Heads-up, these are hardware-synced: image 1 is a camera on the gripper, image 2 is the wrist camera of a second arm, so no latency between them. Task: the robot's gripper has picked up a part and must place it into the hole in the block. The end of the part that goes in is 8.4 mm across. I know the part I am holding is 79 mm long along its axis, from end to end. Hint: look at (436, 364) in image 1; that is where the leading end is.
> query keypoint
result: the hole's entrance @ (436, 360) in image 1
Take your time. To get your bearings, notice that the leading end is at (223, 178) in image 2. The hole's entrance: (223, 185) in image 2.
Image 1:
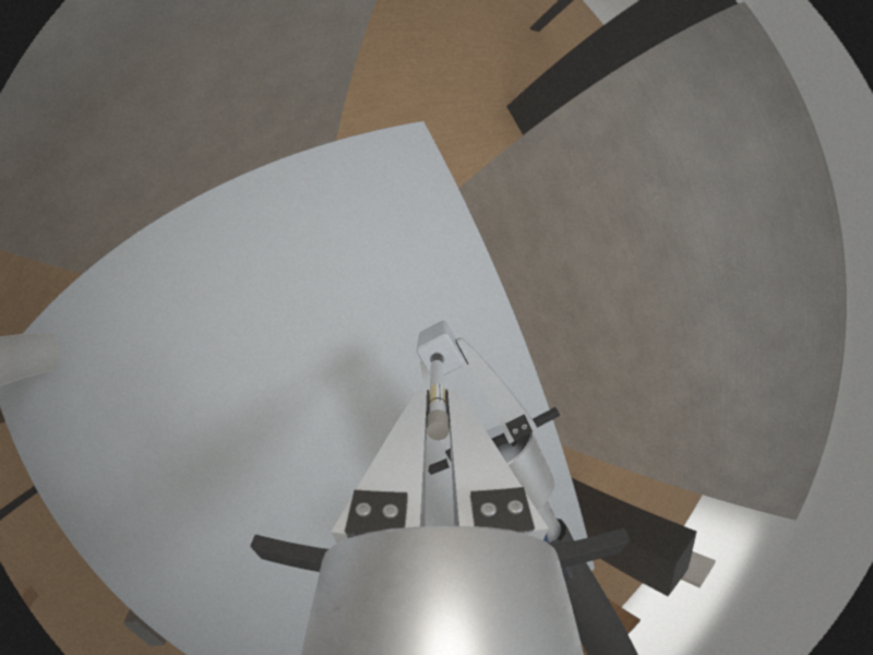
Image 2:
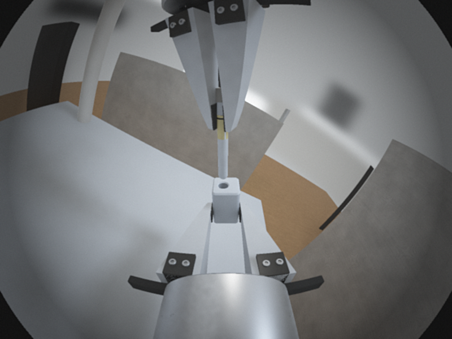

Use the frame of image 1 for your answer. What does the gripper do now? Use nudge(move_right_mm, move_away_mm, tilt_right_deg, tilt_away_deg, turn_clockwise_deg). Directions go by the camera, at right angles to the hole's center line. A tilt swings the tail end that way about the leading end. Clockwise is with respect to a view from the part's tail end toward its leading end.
nudge(0.0, 0.0, 0, 0, 0)
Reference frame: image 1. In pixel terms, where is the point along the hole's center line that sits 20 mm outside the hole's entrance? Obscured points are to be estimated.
(437, 371)
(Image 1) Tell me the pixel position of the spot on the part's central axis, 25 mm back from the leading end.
(437, 379)
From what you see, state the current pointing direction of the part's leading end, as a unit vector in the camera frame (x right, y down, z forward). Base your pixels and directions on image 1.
[-0.01, -0.27, 0.96]
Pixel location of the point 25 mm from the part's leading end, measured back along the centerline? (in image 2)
(222, 153)
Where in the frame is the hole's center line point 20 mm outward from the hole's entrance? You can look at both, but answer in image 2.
(222, 166)
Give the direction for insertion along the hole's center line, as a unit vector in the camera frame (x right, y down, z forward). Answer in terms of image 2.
[0.00, 0.87, 0.50]
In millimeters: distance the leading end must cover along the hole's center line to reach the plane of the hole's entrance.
7.3 mm
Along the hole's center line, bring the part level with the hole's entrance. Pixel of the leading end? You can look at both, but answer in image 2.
(223, 185)
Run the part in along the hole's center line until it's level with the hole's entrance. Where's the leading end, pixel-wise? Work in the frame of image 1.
(436, 360)
